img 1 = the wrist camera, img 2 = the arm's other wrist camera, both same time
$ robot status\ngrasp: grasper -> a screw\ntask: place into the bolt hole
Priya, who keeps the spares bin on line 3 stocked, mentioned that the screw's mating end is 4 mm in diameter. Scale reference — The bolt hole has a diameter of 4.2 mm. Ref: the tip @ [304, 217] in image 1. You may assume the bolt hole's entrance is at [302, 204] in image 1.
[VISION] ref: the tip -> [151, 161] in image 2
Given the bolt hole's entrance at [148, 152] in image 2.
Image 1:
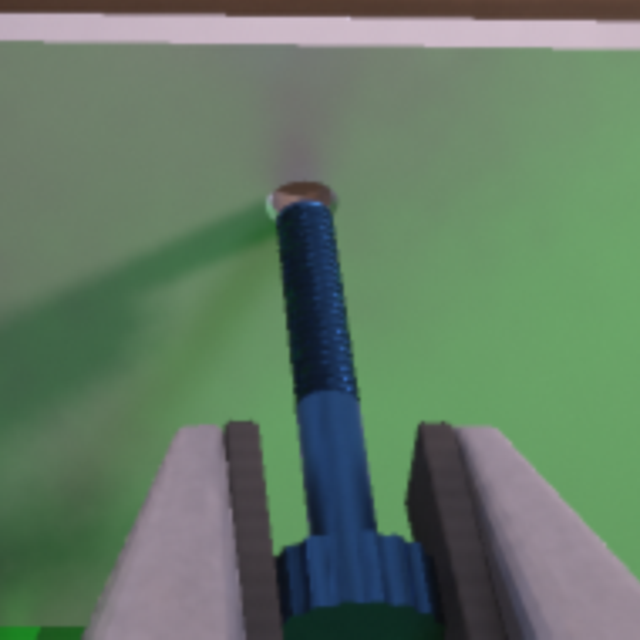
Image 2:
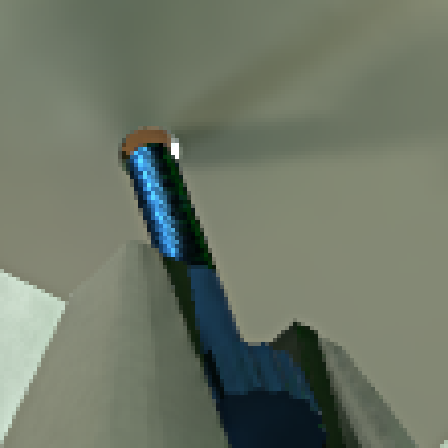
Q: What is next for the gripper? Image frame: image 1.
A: It's lined up and straight, so slide it straight in.
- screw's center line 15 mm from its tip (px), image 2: [197, 297]
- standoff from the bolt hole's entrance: 1.1 mm
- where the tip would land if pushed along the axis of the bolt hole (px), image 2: [148, 153]
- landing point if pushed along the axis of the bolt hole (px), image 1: [302, 204]
